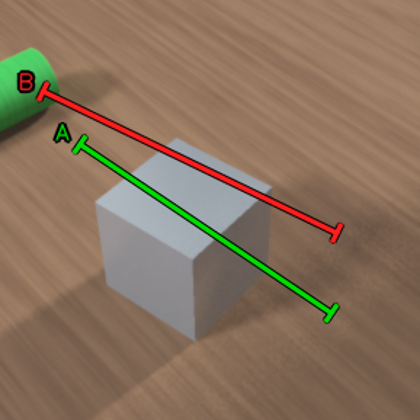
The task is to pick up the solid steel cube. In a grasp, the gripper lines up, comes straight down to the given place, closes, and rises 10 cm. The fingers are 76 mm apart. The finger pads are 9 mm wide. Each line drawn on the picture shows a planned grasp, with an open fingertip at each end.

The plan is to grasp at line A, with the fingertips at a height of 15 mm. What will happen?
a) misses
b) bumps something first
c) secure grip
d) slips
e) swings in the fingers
c
